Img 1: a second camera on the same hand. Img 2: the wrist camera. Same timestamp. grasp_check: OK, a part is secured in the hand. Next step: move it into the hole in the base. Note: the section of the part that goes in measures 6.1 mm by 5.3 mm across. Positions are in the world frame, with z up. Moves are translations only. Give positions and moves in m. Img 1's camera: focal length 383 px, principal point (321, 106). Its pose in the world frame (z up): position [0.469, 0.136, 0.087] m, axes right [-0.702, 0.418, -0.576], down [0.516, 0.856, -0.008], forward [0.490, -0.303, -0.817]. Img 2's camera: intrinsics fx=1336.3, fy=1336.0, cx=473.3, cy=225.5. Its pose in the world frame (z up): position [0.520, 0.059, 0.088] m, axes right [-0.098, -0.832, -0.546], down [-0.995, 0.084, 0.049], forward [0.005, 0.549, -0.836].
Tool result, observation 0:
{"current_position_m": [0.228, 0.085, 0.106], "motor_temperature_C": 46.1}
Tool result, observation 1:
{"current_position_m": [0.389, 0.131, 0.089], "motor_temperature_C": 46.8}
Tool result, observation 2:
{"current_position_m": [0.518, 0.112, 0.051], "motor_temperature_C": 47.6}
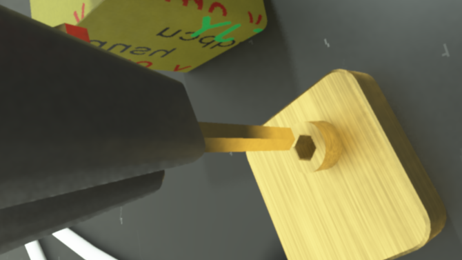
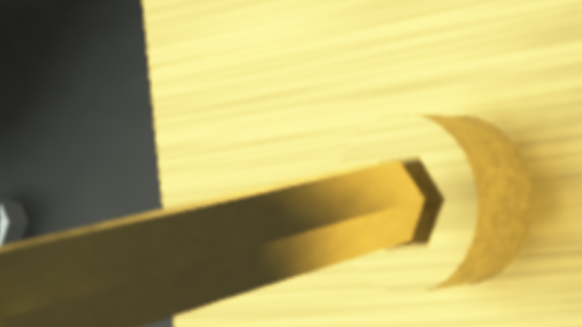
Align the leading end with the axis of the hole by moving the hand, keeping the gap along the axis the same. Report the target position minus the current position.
[0.000, 0.003, 0.000]
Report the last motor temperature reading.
47.6 C
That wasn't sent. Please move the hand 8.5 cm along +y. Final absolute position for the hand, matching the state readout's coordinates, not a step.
[0.518, 0.197, 0.051]
